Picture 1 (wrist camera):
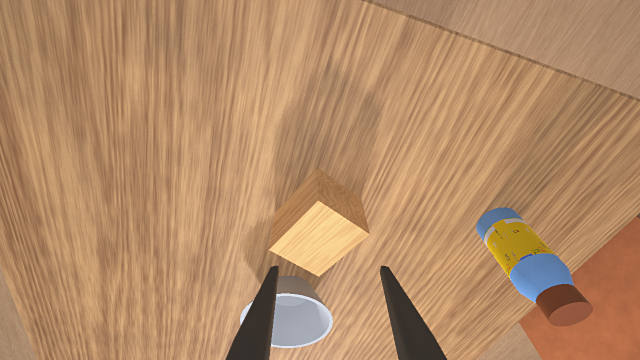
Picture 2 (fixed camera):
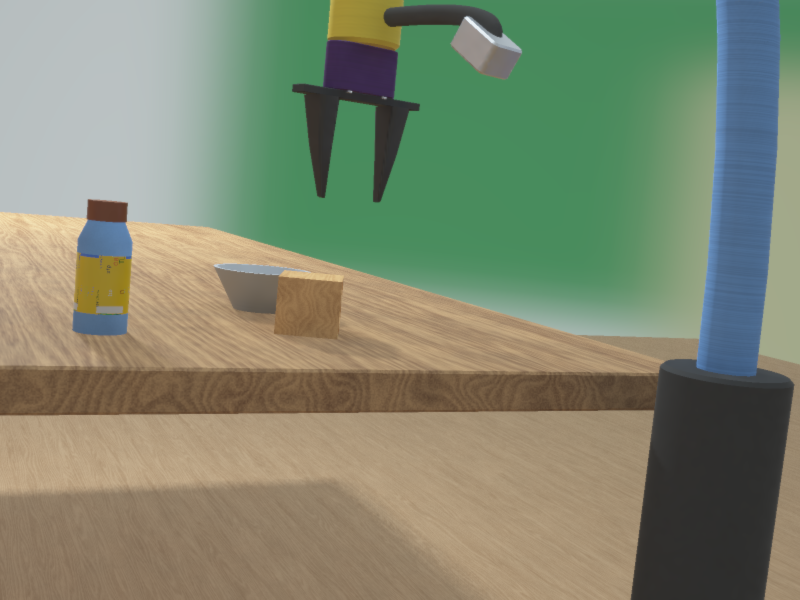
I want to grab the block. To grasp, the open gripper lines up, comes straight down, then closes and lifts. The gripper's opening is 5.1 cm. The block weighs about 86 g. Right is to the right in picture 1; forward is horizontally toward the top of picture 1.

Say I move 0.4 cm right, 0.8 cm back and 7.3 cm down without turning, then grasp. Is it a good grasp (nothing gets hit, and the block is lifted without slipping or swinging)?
No.

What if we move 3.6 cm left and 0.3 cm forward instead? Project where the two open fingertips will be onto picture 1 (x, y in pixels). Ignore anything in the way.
(205, 266) and (309, 266)

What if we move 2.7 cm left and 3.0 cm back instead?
(233, 307) and (325, 307)

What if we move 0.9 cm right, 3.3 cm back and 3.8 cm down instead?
(300, 257) and (376, 257)

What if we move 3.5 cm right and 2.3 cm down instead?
(343, 236) and (432, 236)

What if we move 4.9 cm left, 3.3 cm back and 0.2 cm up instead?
(192, 314) and (286, 314)

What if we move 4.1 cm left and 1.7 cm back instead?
(202, 292) and (299, 291)

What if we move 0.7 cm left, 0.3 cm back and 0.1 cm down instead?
(264, 272) and (364, 272)
